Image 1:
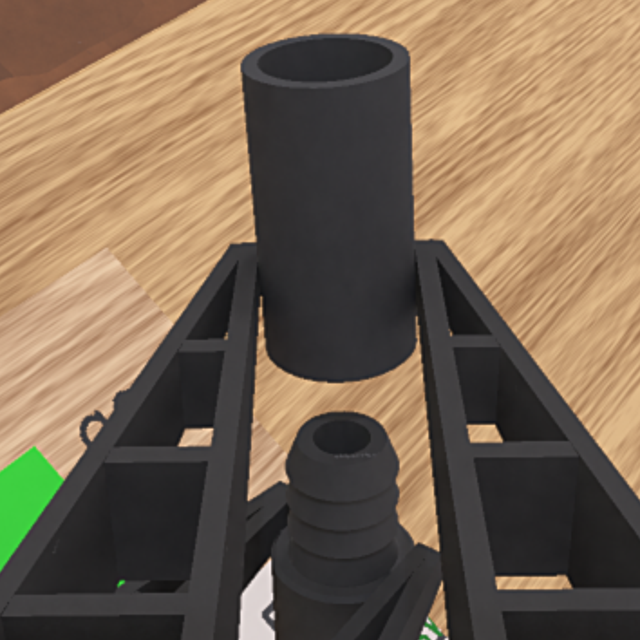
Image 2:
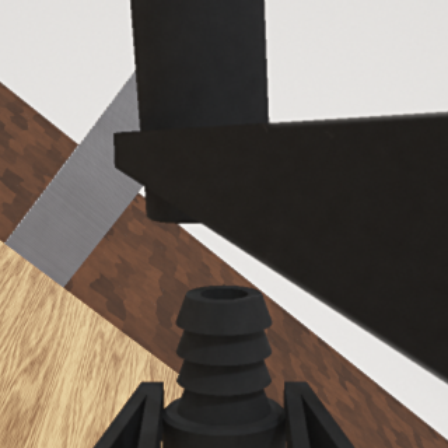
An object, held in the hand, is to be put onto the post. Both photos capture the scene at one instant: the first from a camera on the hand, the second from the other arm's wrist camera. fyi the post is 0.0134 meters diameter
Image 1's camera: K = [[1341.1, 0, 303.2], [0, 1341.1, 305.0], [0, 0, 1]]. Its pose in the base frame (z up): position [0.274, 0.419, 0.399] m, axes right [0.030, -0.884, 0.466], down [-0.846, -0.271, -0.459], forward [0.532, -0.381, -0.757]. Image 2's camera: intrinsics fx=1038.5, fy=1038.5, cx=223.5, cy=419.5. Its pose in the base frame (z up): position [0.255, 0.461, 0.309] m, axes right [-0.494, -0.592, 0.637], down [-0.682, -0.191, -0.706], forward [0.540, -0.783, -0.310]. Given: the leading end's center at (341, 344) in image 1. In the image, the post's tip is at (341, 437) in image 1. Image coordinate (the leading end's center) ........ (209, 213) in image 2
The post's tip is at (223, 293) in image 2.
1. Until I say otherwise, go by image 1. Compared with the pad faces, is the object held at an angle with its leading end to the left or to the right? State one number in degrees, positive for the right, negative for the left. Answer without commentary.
2
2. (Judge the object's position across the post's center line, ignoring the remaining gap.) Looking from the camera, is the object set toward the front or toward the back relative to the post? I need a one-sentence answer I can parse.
It is set toward the back.
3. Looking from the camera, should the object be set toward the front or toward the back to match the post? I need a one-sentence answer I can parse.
It should be set toward the front.
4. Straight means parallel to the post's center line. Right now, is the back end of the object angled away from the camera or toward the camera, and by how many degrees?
Away from the camera, 2 degrees
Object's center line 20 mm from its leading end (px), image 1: (331, 181)
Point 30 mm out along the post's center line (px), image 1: (338, 203)
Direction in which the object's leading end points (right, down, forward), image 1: [0.06, 0.88, 0.48]
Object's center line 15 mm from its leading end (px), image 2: (202, 98)
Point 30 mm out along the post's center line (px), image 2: (223, 62)
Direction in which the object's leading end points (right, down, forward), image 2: [0.05, 0.94, 0.34]
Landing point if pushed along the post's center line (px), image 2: (209, 288)
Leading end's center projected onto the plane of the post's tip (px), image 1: (342, 419)
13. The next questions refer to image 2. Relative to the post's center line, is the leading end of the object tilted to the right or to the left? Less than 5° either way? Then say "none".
none
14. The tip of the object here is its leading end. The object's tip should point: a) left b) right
a
